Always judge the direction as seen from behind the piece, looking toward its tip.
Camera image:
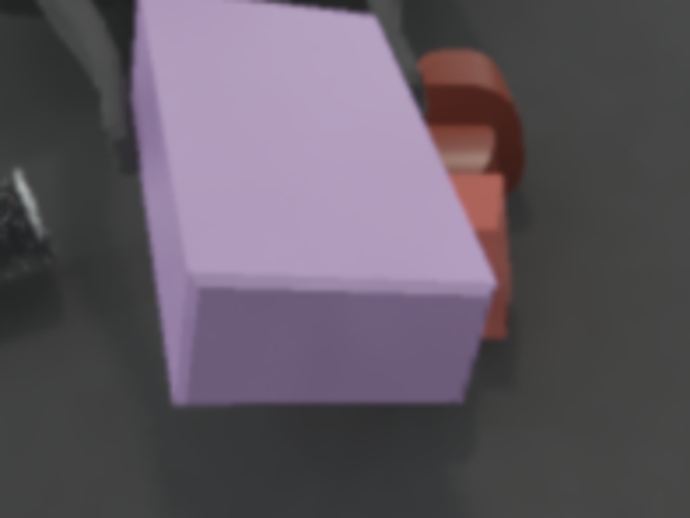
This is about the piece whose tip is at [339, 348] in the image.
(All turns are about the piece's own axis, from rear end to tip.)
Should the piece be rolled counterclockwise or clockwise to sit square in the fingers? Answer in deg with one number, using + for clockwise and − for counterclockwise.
18
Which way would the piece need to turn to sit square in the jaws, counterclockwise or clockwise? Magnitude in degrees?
Clockwise, 18°
